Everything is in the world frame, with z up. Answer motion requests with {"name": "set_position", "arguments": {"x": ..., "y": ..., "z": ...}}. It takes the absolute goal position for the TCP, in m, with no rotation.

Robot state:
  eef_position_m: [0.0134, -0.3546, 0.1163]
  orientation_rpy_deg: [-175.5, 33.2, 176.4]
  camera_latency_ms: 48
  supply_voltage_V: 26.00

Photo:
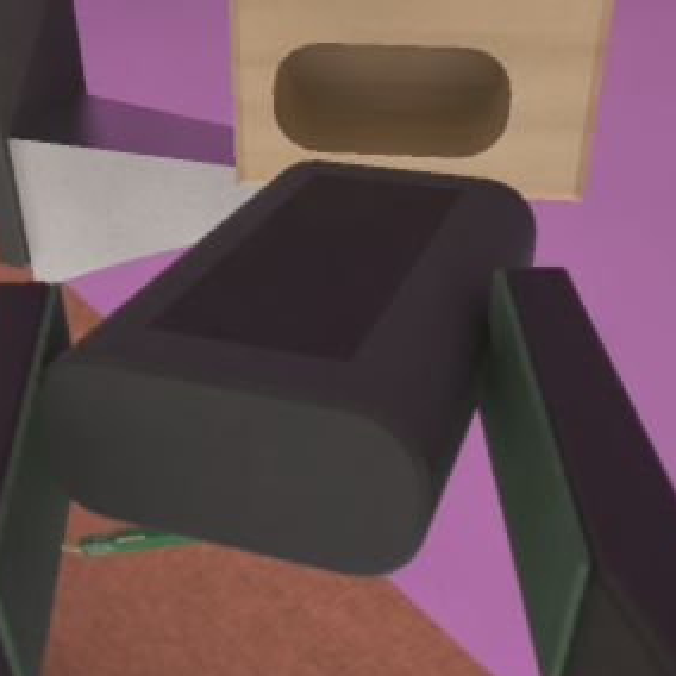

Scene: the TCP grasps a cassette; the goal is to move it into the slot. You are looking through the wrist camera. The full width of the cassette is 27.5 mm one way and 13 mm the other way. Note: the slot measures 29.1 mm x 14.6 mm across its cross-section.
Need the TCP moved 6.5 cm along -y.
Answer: {"name": "set_position", "arguments": {"x": 0.0134, "y": -0.4196, "z": 0.1163}}

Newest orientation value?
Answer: [-175.5, 33.2, 176.4]
